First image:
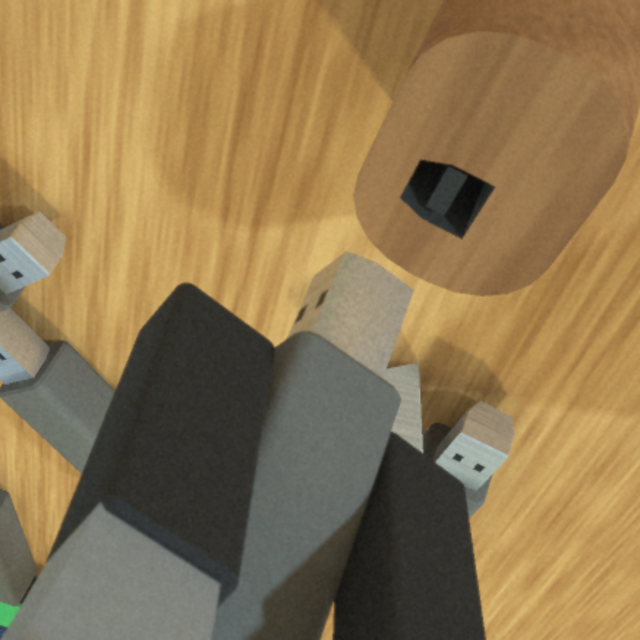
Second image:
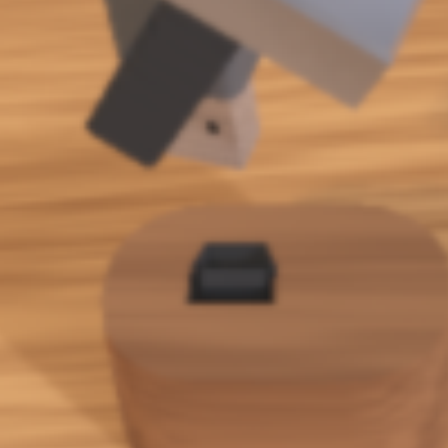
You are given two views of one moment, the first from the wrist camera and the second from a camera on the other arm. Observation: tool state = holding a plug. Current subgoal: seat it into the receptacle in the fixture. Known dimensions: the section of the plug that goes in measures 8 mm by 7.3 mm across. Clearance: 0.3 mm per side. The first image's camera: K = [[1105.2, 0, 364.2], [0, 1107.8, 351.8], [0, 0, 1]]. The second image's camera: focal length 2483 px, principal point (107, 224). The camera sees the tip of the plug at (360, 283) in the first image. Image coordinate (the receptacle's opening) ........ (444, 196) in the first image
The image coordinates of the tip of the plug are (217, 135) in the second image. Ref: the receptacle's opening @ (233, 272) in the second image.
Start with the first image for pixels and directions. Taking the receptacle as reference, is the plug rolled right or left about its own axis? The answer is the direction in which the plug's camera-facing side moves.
Right
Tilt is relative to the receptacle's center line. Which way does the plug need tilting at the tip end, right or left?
Right
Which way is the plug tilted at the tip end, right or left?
Left
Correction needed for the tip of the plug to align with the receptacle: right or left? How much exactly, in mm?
Right, 4.1 mm
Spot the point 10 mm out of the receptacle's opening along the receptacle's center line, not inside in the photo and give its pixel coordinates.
(416, 261)
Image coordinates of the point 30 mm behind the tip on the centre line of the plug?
(251, 559)
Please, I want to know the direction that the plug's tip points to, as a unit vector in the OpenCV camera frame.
[0.29, -0.77, 0.58]
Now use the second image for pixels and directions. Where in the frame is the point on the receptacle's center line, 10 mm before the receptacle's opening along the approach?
(224, 205)
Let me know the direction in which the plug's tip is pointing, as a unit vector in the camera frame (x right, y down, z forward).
[0.17, 0.62, 0.76]
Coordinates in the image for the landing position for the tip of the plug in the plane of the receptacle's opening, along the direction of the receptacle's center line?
(231, 240)
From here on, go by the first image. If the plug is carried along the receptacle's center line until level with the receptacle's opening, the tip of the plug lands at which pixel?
(407, 181)
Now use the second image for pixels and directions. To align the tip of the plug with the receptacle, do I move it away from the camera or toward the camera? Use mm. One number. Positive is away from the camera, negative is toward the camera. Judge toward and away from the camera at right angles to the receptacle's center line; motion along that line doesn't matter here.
-4.1
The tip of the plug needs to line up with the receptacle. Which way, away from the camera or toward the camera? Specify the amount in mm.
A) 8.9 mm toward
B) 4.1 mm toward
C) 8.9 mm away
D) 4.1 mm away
B
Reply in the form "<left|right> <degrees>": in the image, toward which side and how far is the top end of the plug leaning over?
left 2.8
